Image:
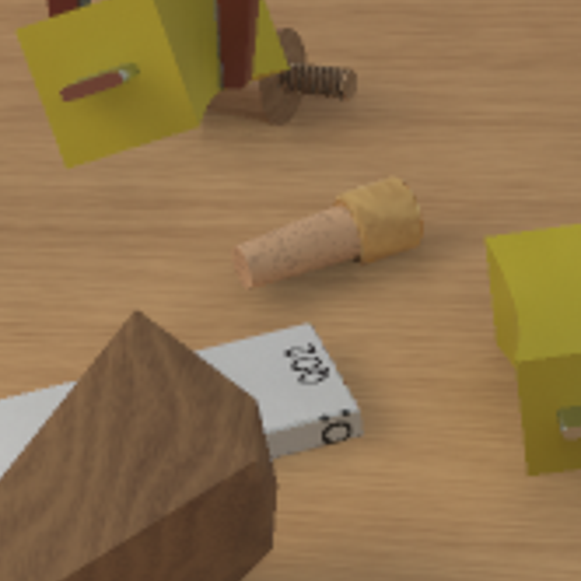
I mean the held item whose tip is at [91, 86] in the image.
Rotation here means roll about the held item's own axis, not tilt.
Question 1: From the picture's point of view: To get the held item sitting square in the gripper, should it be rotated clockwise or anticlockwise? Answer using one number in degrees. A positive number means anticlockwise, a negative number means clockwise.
-18
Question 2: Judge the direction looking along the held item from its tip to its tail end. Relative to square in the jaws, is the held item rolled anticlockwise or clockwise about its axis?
Anticlockwise
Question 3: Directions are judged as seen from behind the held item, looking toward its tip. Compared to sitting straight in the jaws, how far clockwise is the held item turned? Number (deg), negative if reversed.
+18
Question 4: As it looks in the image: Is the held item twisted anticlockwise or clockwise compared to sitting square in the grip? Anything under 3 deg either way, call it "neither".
Anticlockwise
